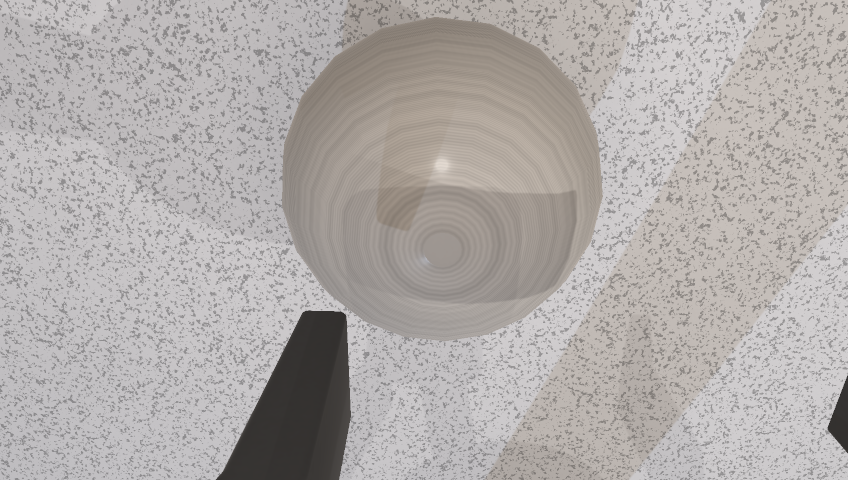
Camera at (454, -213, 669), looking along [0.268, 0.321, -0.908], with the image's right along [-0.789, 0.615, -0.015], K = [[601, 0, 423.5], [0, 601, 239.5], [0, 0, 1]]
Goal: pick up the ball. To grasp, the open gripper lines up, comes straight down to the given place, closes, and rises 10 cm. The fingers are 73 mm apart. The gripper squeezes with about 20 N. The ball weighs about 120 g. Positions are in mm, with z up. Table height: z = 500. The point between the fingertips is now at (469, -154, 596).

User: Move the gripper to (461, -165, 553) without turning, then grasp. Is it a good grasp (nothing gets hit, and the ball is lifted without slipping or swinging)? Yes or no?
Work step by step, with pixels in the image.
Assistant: Open fingertips: (371, 186) and (729, 193)
Their height above the table: 53 mm
Way in: a finger hits the ball at (363, 245).
Answer: No

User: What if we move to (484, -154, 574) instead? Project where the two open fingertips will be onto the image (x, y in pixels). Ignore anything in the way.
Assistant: (302, 337) and (691, 346)

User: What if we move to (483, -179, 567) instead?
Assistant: (224, 220) and (619, 228)

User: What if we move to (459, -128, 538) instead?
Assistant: (481, 270) and (779, 277)

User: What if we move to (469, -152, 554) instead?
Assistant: (382, 254) and (725, 262)
